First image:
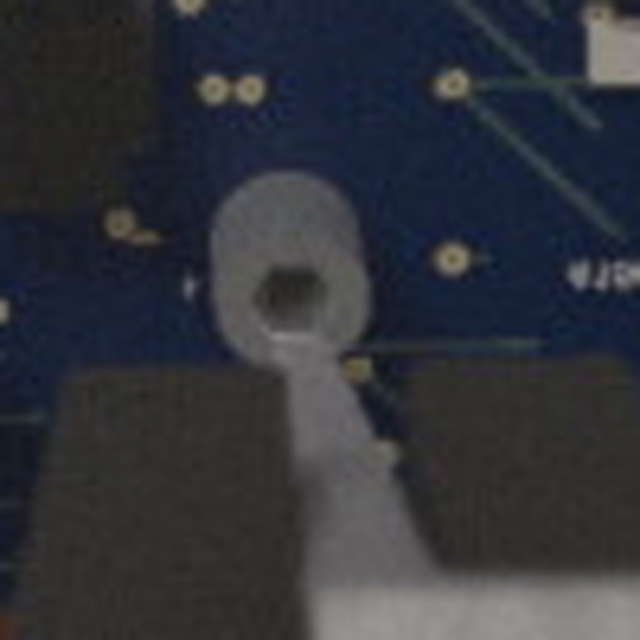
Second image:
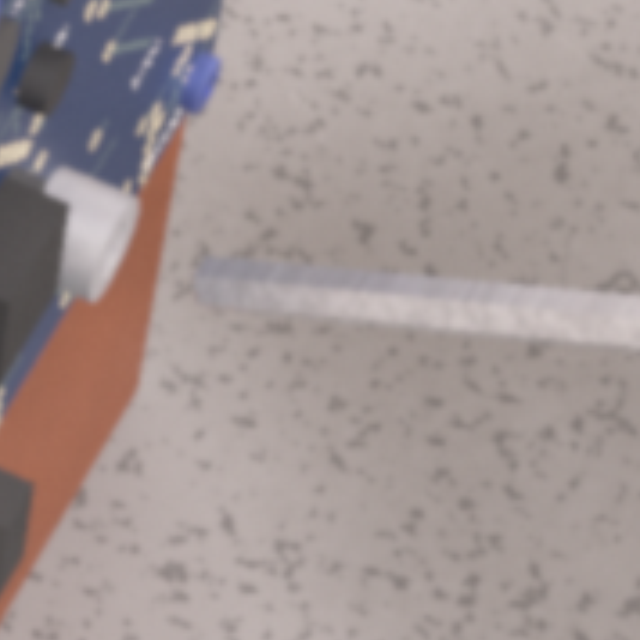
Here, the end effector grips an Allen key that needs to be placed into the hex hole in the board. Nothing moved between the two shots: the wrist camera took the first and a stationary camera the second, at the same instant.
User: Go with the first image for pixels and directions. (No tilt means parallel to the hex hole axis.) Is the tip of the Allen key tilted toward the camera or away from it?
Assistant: away
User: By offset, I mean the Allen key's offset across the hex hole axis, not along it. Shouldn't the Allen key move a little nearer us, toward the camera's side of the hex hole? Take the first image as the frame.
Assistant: No
